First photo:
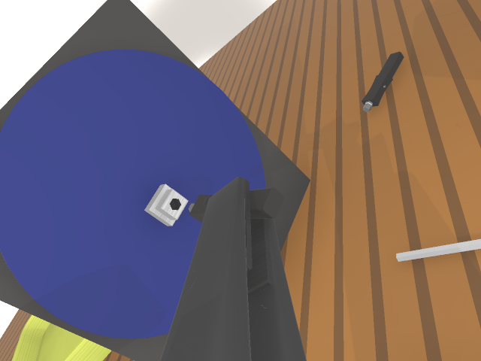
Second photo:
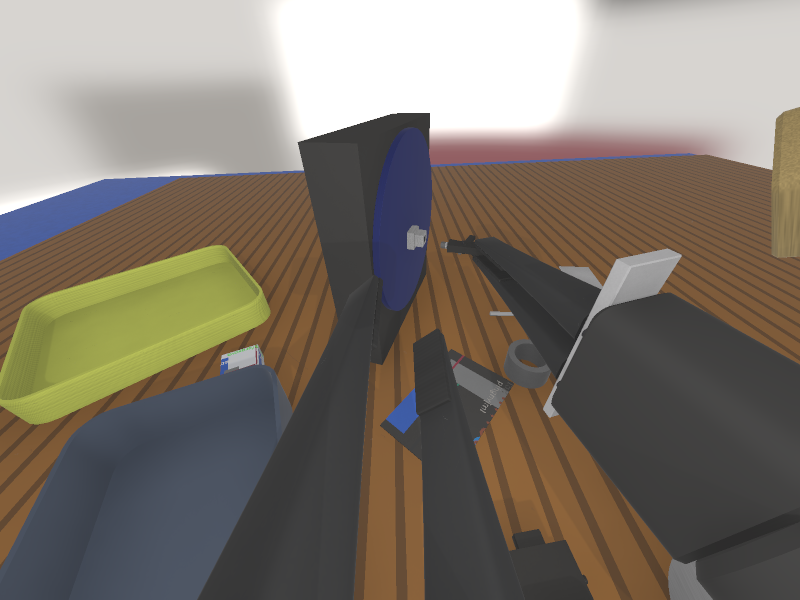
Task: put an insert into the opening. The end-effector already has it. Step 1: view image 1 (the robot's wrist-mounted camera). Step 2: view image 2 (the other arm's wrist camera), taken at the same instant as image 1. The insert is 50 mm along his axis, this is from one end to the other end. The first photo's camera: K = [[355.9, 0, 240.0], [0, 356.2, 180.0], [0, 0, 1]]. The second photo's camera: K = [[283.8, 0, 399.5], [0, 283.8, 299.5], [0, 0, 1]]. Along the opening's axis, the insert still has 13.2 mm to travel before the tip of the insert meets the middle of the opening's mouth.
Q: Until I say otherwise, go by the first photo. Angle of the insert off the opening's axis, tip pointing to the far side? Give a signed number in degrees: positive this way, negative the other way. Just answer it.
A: 0
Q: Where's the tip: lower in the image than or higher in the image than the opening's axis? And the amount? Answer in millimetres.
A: lower, 2.7 mm
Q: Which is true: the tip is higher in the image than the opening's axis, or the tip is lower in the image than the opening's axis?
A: lower
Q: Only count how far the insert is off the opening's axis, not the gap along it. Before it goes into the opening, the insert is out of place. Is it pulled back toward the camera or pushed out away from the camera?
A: Pushed out
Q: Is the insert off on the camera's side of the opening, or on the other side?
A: the other side
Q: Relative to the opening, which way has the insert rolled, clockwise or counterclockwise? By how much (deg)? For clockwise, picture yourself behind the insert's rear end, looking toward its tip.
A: counterclockwise, 2 degrees
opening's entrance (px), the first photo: (175, 204)
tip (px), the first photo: (193, 208)
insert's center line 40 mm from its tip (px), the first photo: (253, 204)
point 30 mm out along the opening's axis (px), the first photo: (211, 200)
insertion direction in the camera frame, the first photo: [-0.61, 0.10, 0.79]
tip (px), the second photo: (441, 244)
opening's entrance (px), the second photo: (424, 238)
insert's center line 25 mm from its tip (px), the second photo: (474, 248)
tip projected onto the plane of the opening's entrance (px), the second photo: (424, 242)
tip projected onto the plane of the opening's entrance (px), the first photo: (178, 210)
